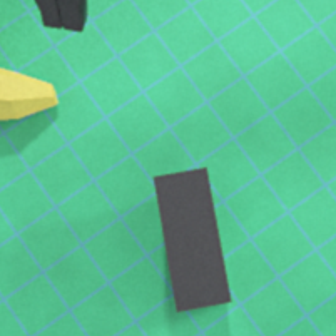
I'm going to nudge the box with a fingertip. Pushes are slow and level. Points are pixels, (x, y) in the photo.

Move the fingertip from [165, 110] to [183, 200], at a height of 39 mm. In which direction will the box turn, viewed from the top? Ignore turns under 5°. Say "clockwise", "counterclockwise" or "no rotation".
no rotation
